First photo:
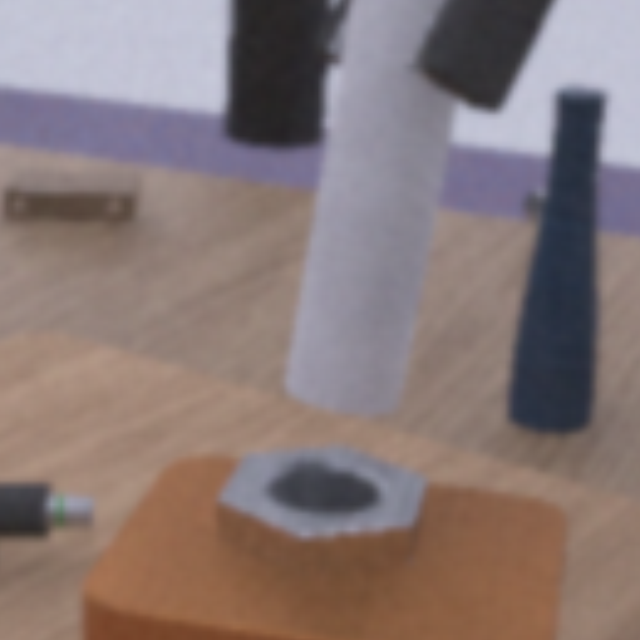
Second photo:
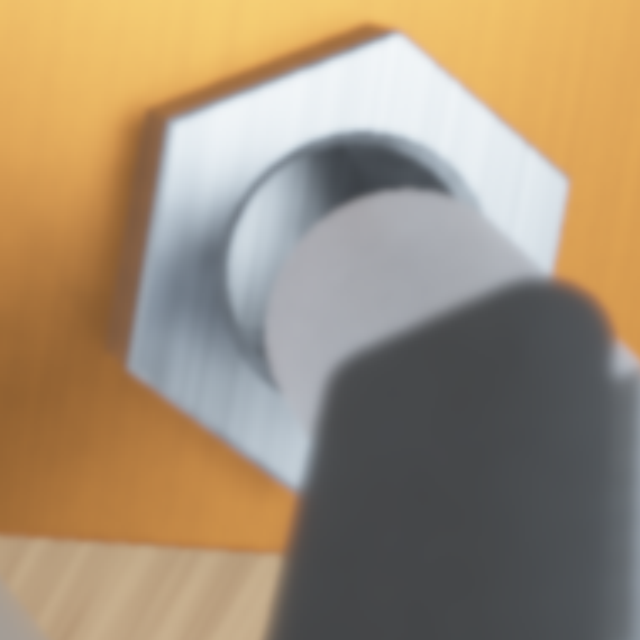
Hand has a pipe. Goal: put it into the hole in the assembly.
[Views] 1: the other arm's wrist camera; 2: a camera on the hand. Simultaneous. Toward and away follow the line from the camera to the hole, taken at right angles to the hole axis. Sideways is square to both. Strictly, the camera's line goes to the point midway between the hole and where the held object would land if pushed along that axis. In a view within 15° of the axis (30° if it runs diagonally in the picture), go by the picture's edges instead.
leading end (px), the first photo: [342, 394]
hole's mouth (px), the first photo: [324, 486]
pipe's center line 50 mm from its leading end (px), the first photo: [403, 62]
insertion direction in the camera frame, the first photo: [-0.02, 0.94, 0.34]
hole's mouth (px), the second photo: [358, 271]
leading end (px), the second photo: [402, 323]
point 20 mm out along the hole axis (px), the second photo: [459, 324]
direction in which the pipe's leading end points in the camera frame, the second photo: [-0.33, -0.22, 0.92]
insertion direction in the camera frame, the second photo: [-0.44, -0.14, 0.89]
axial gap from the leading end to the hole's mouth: 14.8 mm
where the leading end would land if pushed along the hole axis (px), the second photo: [332, 283]
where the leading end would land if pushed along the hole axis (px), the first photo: [337, 484]
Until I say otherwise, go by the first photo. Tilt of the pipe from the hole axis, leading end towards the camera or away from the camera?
towards
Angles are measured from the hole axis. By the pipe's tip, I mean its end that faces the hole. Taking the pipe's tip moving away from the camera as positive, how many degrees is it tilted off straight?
-5°
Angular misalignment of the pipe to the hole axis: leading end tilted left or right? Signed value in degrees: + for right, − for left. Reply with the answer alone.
-7
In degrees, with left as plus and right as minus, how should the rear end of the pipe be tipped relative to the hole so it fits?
+7°
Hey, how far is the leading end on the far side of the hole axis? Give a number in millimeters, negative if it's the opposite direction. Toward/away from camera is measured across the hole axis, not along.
+0.8
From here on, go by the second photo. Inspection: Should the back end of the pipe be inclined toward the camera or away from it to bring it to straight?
The back end should be inclined 4° away from the camera.
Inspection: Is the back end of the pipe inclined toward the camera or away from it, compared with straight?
The back end is inclined 4° toward the camera.
